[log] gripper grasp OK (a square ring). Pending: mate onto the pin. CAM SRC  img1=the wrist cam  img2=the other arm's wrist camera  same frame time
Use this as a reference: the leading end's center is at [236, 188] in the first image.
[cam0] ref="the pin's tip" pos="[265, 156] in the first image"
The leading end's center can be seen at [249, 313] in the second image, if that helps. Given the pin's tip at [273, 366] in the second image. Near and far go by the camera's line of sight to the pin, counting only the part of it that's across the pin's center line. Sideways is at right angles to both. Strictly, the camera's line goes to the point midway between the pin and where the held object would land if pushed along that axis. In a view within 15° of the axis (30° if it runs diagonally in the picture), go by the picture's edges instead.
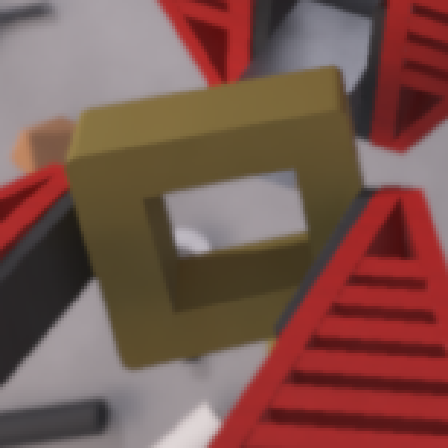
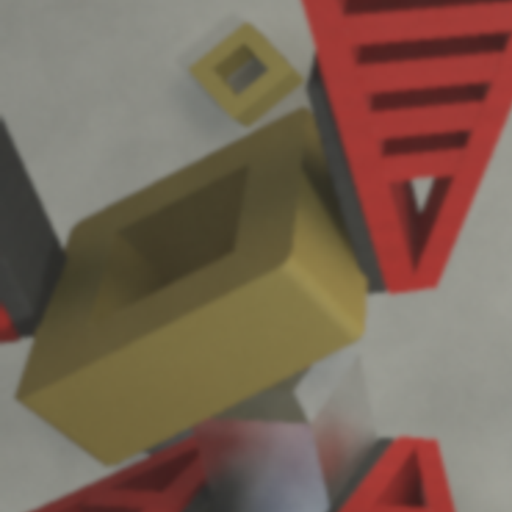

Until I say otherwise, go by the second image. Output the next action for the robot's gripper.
Swing the square ring's back end 27 degrees right, pivoting on its leading end. Turn it 18 degrees clockwise, as seen from its back end. Shift the square ring 1 mm right and 1 mm to the far side. Then push it straight on.
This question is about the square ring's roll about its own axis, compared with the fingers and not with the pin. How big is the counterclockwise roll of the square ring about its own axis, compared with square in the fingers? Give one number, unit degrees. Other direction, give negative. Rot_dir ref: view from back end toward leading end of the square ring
4
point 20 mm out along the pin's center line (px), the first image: [168, 293]
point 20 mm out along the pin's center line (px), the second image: [226, 173]
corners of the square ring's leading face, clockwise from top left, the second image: [148, 291], [372, 176], [367, 338], [103, 474]
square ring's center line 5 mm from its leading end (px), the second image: [209, 276]
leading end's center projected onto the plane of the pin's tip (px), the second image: [264, 376]
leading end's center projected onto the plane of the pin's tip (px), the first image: [267, 145]
